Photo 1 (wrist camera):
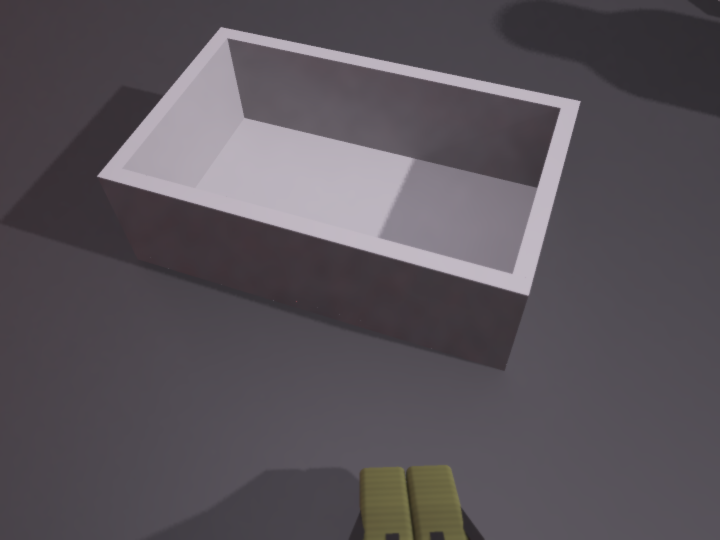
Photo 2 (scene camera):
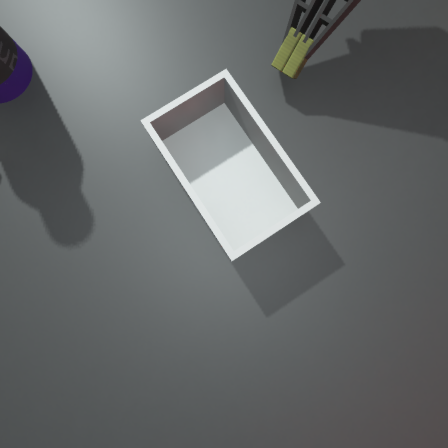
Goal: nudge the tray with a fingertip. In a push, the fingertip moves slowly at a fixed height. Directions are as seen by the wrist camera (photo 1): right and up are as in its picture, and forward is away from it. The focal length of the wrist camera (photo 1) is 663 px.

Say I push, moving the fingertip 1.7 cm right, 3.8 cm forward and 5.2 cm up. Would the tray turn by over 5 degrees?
Yes.
